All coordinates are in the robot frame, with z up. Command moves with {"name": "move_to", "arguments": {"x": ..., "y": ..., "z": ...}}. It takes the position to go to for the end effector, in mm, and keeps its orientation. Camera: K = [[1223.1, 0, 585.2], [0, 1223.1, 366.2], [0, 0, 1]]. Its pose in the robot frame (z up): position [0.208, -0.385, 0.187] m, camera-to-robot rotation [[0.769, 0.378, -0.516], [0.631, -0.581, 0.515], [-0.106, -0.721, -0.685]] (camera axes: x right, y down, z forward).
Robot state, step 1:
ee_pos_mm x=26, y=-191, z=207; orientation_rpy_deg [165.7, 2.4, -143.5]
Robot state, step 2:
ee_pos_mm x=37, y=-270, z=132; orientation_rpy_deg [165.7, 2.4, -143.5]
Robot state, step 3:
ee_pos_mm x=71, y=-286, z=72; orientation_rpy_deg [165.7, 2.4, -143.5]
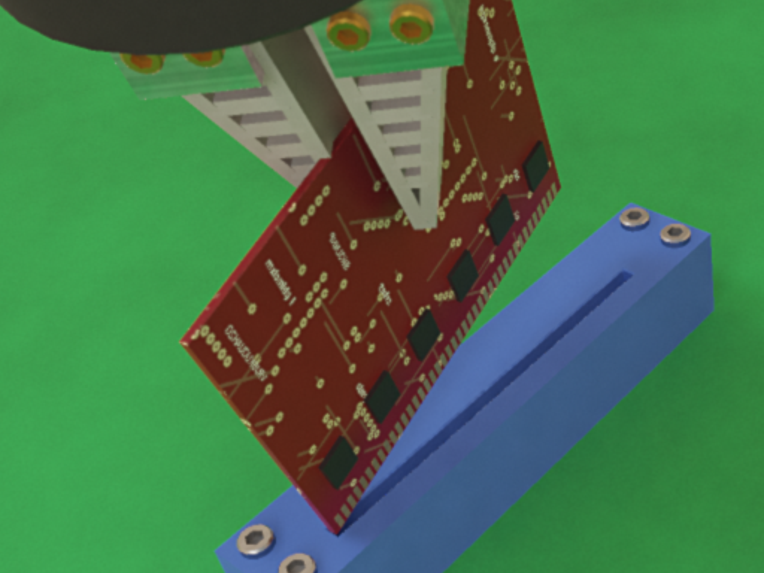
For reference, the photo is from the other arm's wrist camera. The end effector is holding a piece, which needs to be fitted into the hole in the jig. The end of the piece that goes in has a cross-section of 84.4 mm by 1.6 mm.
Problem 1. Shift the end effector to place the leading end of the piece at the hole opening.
{"name": "move_to", "arguments": {"x": 77, "y": -284, "z": 62}}

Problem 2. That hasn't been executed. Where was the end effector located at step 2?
x=37, y=-270, z=132

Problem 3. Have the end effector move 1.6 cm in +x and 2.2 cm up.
{"name": "move_to", "arguments": {"x": 87, "y": -286, "z": 94}}
